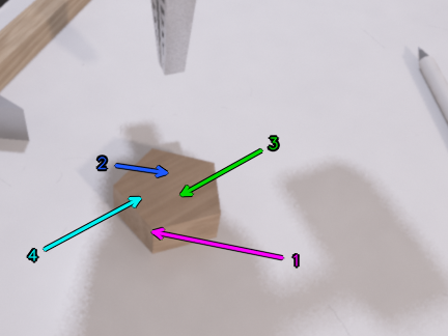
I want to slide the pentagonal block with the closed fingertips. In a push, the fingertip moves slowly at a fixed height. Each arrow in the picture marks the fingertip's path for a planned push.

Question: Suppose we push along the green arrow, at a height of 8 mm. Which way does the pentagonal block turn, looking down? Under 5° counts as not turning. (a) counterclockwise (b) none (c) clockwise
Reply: b
